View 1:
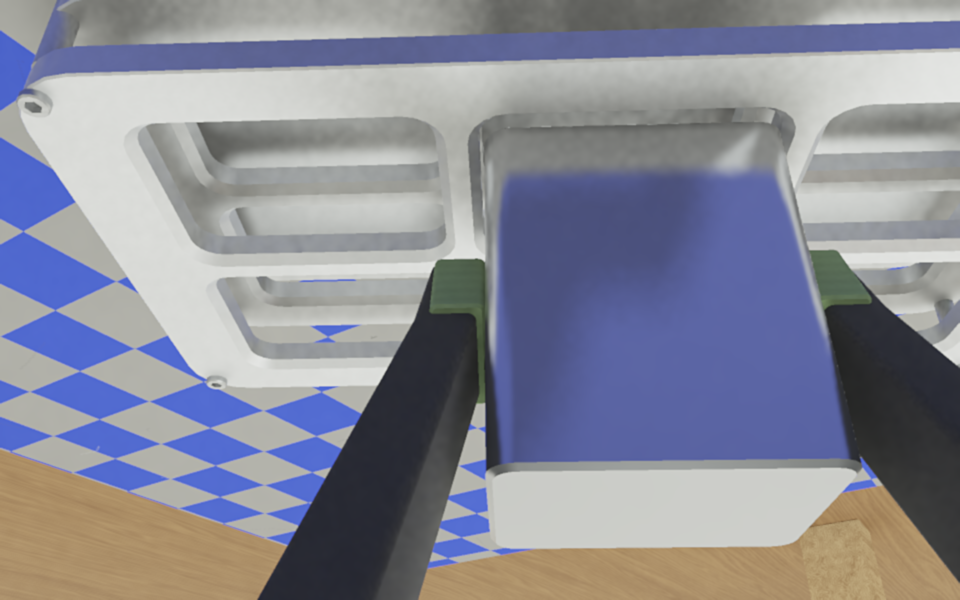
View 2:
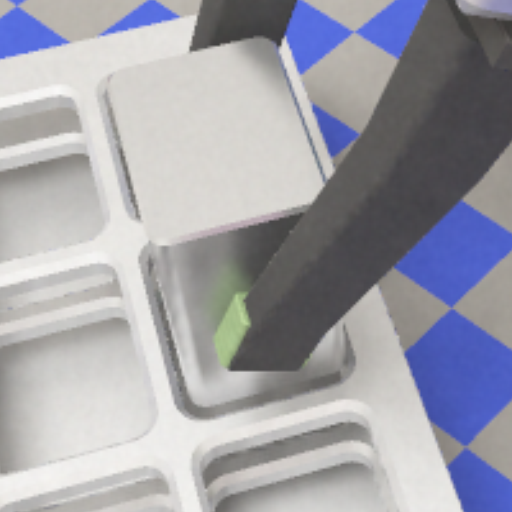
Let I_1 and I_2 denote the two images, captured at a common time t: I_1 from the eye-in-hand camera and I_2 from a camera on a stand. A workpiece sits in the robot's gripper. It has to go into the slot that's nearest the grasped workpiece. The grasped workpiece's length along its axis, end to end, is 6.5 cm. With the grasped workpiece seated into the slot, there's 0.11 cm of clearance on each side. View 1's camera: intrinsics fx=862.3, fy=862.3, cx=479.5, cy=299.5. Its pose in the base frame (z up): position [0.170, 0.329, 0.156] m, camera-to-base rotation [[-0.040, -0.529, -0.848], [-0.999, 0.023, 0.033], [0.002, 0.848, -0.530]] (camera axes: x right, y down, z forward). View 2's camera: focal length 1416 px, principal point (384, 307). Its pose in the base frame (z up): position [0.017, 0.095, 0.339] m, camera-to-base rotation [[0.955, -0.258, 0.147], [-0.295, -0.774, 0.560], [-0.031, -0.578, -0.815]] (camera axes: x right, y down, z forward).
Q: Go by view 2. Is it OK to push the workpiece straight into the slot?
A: Yes. It's lined up and straight, so push it straight in.
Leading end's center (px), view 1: (622, 191)
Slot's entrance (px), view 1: (621, 192)
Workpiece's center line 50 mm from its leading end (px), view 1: (648, 426)
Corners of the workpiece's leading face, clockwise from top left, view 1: (489, 127), (778, 121), (733, 244), (493, 249)
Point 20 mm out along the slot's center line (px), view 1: (631, 277)
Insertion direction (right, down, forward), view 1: [0.00, -0.85, 0.53]
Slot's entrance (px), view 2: (244, 308)
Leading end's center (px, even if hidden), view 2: (247, 306)
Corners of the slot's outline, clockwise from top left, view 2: (142, 246), (295, 207), (353, 374), (187, 419)
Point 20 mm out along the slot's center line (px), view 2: (234, 260)
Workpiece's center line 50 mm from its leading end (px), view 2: (222, 177)
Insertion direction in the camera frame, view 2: [0.03, 0.58, 0.82]
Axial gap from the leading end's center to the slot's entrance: 0.2 mm
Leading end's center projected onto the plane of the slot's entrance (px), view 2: (247, 307)
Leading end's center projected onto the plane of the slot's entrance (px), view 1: (622, 190)
